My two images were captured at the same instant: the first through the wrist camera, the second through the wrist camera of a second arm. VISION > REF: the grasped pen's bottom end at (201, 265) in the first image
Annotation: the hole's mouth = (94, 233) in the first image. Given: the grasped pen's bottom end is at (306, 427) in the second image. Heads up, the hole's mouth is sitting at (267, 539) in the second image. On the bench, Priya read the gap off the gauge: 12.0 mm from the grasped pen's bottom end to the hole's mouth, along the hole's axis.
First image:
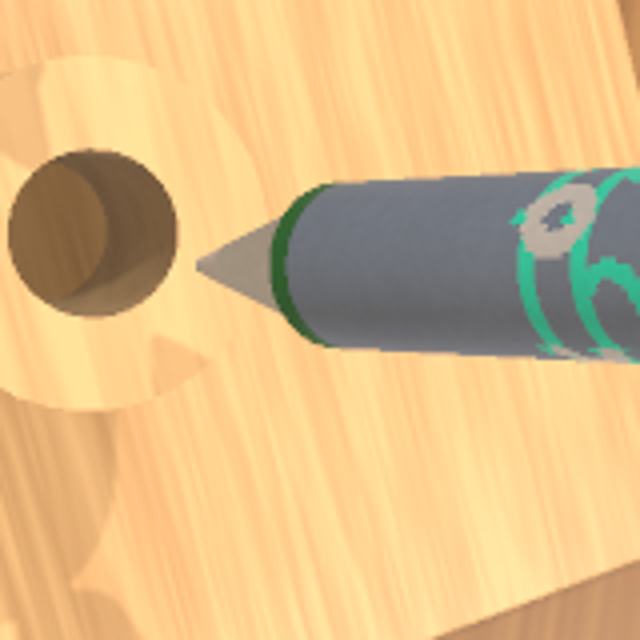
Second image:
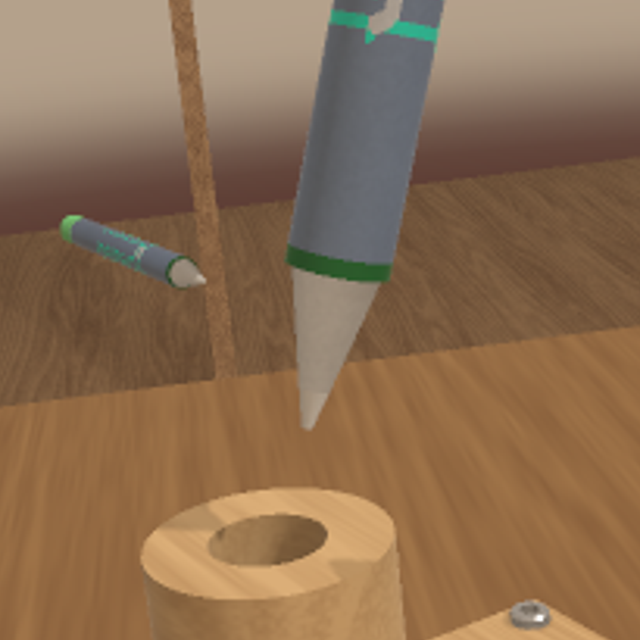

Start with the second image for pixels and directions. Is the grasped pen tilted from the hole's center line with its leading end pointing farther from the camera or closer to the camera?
Closer

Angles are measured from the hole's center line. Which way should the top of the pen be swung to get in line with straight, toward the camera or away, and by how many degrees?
Toward the camera, 5°

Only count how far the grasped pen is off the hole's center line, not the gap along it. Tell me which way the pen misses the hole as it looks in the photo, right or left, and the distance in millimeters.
Right, 5.2 millimeters

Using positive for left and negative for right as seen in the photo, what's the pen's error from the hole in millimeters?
-5.2 mm

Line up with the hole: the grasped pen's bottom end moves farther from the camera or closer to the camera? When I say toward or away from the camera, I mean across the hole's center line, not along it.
Farther

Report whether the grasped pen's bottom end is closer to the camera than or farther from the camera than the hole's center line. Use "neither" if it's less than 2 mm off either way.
neither
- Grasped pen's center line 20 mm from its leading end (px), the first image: (375, 265)
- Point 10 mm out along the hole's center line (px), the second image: (256, 448)
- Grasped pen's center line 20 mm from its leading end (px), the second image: (344, 232)
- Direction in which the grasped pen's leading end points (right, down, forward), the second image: [-0.18, 0.97, 0.15]
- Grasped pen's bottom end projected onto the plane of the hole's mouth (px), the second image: (319, 538)
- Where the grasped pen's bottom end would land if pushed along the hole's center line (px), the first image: (161, 262)
